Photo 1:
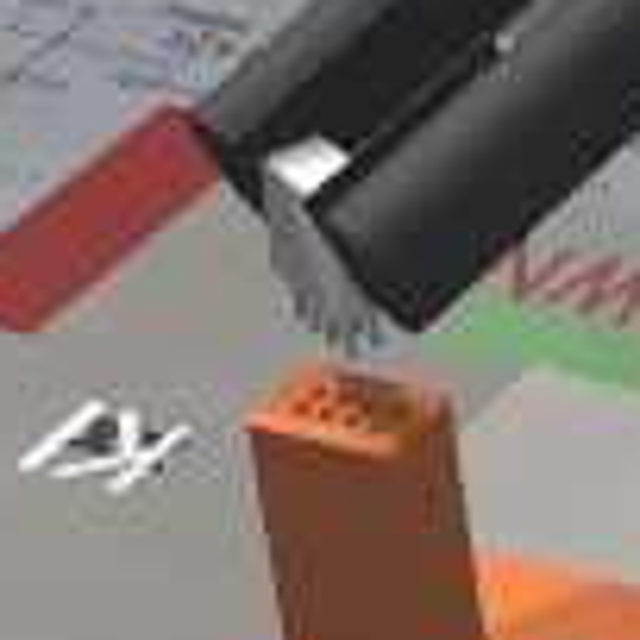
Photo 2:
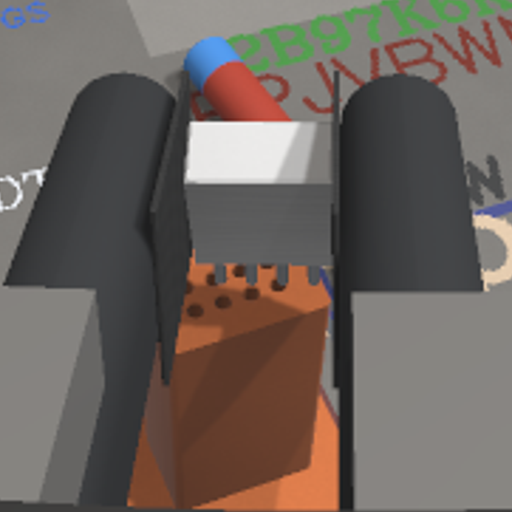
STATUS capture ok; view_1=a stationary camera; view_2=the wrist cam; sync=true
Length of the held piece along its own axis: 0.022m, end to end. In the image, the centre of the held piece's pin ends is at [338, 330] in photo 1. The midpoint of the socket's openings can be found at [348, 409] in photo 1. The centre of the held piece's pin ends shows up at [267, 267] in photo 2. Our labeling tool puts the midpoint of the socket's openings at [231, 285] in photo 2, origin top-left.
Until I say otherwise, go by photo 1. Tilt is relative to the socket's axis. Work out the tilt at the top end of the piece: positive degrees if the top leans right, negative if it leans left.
+3°
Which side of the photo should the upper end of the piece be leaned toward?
The left.
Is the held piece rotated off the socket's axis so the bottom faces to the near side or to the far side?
Far side
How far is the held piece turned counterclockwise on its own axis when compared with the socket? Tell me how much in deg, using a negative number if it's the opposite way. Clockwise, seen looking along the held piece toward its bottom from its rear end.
-24
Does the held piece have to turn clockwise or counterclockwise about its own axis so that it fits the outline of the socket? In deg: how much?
24 degrees counterclockwise
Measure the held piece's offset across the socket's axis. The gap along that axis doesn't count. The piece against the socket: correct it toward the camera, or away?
toward the camera
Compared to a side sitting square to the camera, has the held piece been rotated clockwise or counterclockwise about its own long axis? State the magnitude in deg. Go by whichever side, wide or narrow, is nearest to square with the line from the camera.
30 degrees counterclockwise
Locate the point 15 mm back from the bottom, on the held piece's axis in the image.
[329, 223]
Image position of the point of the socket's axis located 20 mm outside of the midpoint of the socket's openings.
[325, 263]
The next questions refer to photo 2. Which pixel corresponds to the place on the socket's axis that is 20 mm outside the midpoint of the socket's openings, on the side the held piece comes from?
[233, 183]
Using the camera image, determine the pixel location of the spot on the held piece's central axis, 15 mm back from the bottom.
[262, 190]
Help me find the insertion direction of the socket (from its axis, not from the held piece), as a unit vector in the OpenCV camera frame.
[-0.06, 0.75, 0.65]
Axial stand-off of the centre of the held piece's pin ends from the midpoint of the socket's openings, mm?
8 mm
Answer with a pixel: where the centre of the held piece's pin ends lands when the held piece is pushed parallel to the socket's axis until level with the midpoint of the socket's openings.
[265, 304]
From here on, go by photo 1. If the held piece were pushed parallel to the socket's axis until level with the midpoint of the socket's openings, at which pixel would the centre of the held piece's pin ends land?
[347, 386]
